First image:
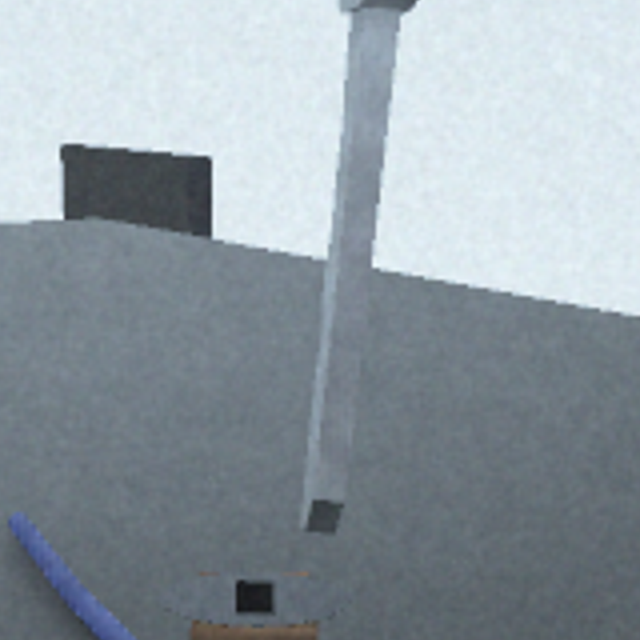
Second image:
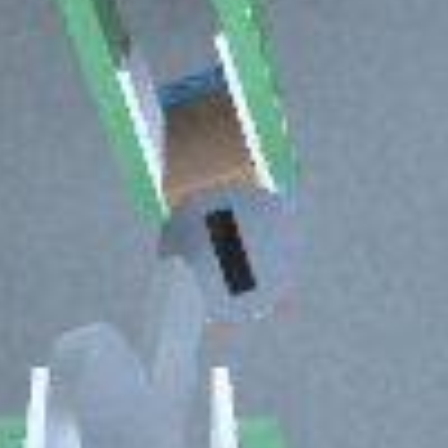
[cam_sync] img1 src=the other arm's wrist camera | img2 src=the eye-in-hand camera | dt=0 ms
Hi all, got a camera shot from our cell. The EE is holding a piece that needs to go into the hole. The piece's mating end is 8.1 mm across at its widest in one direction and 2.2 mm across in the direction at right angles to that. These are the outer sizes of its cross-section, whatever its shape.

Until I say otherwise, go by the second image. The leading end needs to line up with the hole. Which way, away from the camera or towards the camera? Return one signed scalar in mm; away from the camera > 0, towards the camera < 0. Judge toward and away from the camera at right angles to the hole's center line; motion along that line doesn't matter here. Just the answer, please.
-1.3
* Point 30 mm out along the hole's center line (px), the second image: x=240, y=372
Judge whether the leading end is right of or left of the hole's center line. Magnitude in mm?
4.3 mm left
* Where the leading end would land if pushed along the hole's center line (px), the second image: x=186, y=267
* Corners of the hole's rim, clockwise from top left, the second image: x=202, y=215, x=230, y=206, x=257, y=288, x=230, y=297
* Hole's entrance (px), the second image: x=230, y=252
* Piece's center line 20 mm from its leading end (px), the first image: x=350, y=236
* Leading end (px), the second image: x=186, y=286
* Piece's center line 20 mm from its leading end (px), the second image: x=168, y=371
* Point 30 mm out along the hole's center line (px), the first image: x=260, y=156
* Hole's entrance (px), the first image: x=255, y=598
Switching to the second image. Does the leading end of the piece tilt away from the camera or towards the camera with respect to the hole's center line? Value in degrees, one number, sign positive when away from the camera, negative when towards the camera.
-1
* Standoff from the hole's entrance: 5.2 mm
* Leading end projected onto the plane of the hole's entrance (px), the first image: x=316, y=598
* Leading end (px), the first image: x=318, y=528
